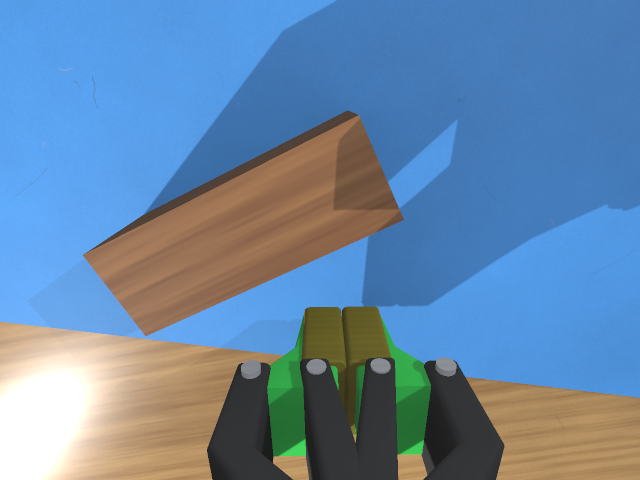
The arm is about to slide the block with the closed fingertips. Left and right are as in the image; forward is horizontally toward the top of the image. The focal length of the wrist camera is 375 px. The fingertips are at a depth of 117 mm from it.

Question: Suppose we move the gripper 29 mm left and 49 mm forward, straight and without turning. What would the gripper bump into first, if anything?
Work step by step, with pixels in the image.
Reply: Path of the gripper's tip: (341, 340) to (235, 183)
Height above the table: 13 mm to 13 mm
After 19 mm, a finger hits the block at (236, 294).
Answer: The block
